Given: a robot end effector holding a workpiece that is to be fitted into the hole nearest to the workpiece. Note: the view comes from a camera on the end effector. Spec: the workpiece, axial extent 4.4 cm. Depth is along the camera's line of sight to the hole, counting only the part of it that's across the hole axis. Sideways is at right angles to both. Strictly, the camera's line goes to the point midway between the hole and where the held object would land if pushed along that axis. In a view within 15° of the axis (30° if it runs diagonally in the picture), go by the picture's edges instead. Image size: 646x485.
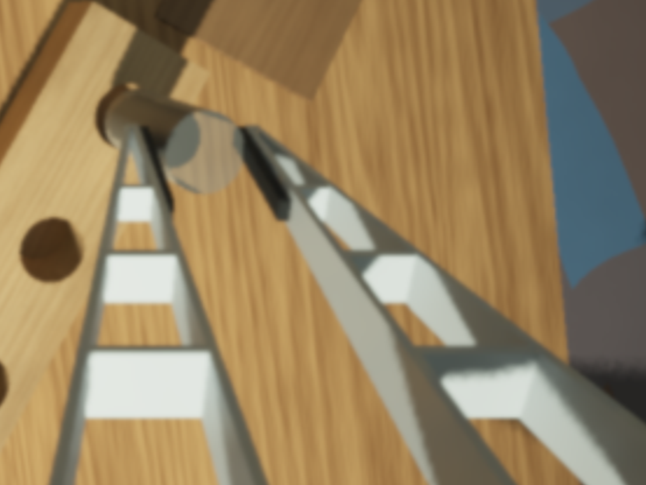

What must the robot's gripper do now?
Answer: It's lined up and straight, so guide it straight in.
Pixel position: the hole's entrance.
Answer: x=126, y=117
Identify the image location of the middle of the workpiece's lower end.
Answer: x=135, y=121
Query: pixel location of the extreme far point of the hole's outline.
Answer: x=155, y=129
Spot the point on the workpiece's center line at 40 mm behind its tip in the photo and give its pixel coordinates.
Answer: x=197, y=148
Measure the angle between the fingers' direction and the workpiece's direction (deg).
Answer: 20°
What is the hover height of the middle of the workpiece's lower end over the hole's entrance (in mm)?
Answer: 7.7 mm
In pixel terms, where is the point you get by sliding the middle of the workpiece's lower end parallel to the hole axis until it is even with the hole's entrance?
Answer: x=126, y=117
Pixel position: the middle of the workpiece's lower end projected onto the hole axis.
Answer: x=135, y=121
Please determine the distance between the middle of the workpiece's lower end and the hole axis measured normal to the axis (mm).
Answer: 0.0 mm
